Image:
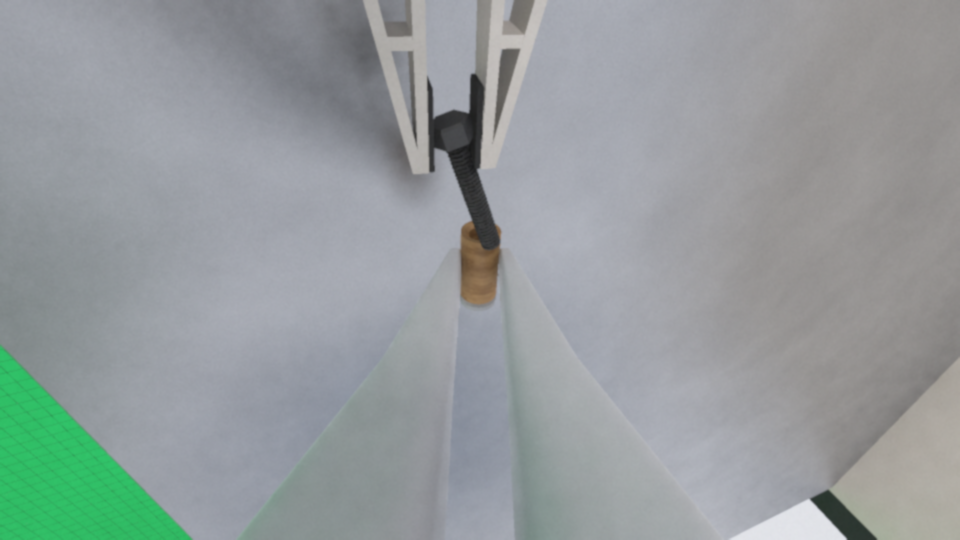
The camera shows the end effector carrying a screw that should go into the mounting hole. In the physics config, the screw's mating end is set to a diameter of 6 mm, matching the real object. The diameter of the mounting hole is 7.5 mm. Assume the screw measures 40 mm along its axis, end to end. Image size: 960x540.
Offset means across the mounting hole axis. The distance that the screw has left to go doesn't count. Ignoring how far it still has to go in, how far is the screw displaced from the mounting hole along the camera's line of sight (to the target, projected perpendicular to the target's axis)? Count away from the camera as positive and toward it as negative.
-7.7 mm
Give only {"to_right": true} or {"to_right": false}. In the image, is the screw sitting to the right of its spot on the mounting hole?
{"to_right": true}
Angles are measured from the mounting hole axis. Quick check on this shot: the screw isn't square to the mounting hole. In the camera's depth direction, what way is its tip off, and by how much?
Away from the camera, 5°
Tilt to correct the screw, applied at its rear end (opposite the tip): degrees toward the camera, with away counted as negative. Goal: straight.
-5°
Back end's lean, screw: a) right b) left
b
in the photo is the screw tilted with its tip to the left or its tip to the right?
right
